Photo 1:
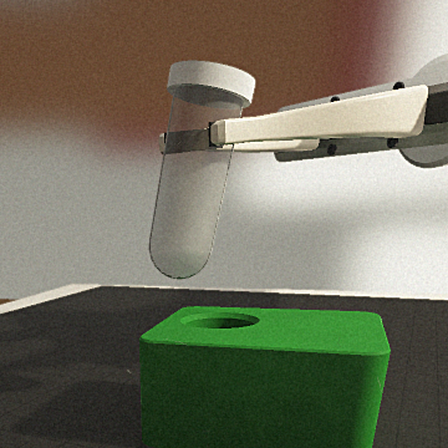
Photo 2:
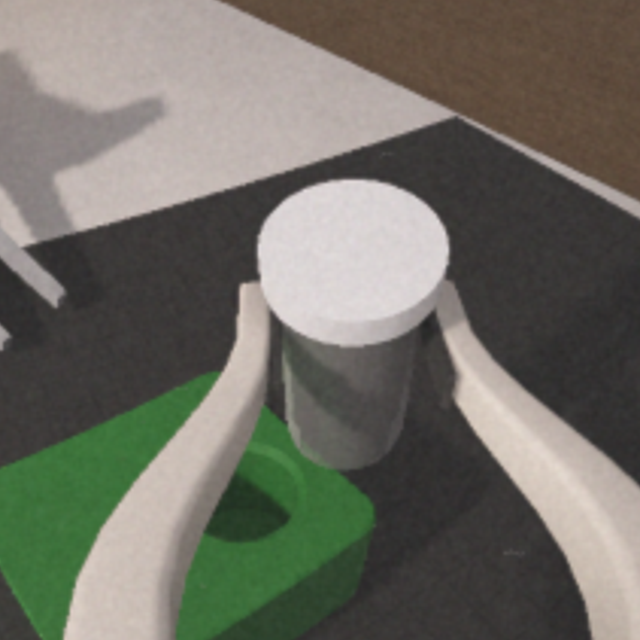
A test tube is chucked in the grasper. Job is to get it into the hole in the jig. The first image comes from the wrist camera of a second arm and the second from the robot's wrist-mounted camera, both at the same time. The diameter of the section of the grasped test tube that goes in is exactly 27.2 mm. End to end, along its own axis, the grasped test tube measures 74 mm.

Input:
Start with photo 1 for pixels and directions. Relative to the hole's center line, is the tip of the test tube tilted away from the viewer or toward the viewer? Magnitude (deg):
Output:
3° toward
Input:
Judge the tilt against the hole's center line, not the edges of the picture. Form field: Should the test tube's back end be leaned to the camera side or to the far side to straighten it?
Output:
The back end should be leaned 3° to the camera side.
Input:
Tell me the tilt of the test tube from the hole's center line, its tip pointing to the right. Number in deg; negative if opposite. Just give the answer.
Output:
-11
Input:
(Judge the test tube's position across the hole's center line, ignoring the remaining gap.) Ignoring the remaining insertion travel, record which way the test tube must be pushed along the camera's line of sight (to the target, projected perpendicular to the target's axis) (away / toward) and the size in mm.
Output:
Toward, 16.4 mm
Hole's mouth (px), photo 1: (219, 319)
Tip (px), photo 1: (174, 278)
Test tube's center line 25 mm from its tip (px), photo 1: (186, 216)
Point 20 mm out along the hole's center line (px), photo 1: (221, 269)
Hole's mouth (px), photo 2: (242, 489)
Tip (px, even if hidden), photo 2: (344, 439)
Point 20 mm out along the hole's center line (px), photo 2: (241, 445)
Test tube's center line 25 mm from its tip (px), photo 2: (346, 389)
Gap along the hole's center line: 15.0 mm
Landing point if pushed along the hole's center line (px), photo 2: (338, 472)
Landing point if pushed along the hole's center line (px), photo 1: (174, 312)
